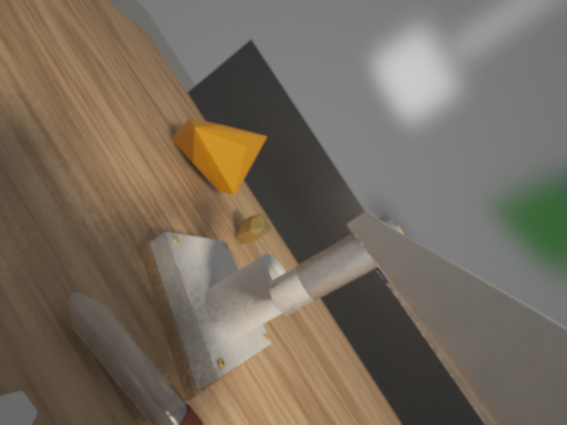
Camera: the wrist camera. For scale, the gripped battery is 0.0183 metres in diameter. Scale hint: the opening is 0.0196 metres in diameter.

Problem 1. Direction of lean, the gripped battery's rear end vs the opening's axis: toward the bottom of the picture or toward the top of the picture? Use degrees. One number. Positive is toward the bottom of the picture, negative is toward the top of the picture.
1
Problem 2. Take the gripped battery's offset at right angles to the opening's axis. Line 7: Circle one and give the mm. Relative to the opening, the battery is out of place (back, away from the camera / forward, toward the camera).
Forward, toward the camera, 29.5 mm
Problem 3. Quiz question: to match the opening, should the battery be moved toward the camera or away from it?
Away from it
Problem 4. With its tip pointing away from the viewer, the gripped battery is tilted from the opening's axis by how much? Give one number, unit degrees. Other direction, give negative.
0
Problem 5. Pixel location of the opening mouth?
(279, 279)
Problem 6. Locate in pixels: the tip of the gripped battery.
(279, 297)
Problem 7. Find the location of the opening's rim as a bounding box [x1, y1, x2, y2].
[270, 265, 288, 293]
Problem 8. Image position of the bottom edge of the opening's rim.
(287, 293)
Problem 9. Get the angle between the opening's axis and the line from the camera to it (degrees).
70°
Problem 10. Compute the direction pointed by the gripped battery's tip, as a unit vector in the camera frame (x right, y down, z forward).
[-0.82, 0.53, 0.21]
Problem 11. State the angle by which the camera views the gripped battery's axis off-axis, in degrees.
68°
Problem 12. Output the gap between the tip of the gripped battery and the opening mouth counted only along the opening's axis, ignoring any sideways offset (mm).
5.7 mm
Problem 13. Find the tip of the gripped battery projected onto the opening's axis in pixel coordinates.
(287, 274)
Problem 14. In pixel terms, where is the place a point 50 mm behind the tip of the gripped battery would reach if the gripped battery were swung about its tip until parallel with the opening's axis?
(367, 246)
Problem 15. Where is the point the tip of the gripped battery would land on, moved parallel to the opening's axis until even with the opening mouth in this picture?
(269, 303)
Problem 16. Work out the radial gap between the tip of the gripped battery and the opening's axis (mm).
30.7 mm
